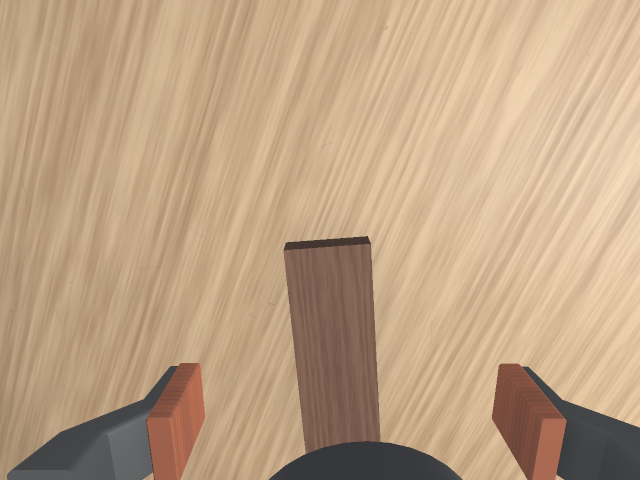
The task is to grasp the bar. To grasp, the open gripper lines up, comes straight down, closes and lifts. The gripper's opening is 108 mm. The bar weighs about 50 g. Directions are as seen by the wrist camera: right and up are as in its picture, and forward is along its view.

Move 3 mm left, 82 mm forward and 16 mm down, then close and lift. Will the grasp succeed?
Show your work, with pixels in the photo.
Open fingertips: [239, 365] and [428, 366]
Their height above the table: 5 mm
Way in: clear.
The fingers overlap it by 10 mm from their tips.
Width at the pads: 45 mm
Once gripped, the pads press on it head-on.
Weight: about 50 g
Center of mass: [335, 352], 10 mm horizontally from the middle of where it's gripped
The pads can hold that.
Answer: Yes

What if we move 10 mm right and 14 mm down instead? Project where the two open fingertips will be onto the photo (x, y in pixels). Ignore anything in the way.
[230, 429] and [522, 430]

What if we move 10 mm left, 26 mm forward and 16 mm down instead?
[197, 405] and [446, 405]

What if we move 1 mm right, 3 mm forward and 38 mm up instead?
[208, 287] and [494, 288]

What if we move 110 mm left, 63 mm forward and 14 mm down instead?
[30, 372] and [234, 373]
